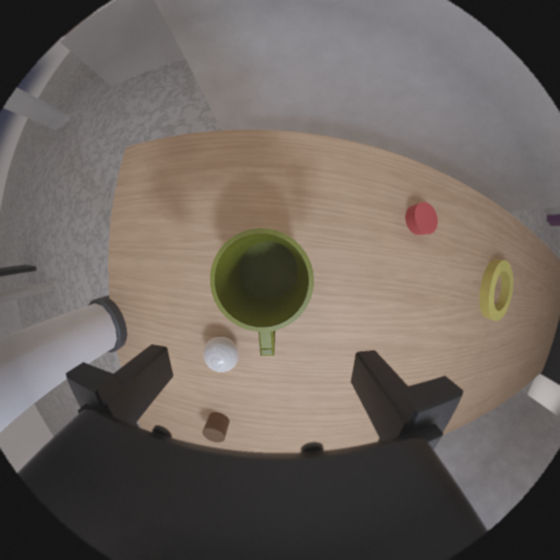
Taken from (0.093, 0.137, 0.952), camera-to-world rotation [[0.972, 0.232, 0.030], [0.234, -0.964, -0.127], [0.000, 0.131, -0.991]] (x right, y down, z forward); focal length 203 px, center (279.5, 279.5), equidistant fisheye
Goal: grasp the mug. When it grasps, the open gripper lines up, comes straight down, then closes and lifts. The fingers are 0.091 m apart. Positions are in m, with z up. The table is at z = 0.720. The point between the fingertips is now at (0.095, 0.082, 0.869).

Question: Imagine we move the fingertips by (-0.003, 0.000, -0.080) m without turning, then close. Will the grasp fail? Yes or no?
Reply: No

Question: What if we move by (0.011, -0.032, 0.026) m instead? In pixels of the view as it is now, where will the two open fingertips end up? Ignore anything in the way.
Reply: (173, 441) and (360, 447)

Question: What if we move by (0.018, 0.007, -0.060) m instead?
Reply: (231, 322) and (350, 322)

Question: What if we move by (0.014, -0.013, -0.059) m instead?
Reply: (222, 343) and (337, 344)

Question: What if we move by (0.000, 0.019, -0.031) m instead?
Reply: (197, 311) and (345, 312)
